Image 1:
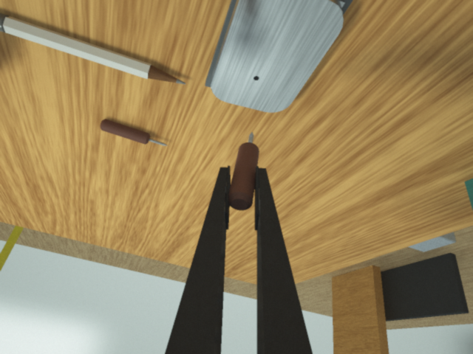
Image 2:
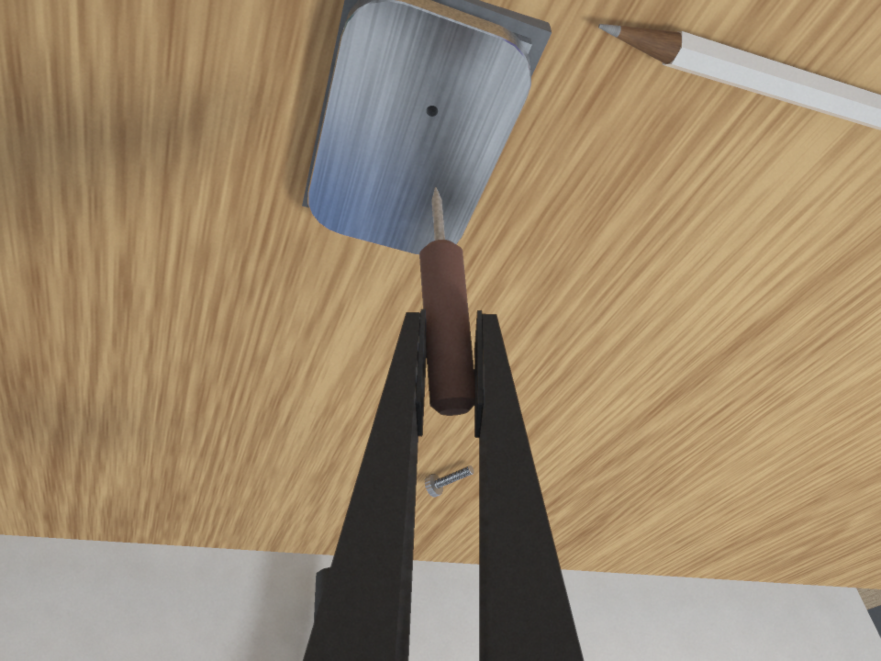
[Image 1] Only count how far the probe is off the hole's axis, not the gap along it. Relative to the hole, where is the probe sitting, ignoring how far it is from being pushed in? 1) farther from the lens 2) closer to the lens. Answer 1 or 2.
1
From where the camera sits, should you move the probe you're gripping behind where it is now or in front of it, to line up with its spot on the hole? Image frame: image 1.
In front
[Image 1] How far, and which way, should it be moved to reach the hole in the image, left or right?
2.5 mm right
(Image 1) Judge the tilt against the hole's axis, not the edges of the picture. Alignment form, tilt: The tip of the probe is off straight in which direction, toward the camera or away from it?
The tip is off straight by 21° away from the camera.
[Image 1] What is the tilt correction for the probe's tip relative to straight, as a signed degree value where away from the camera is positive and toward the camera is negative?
-21°
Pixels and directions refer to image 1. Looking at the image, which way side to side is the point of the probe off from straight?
Right
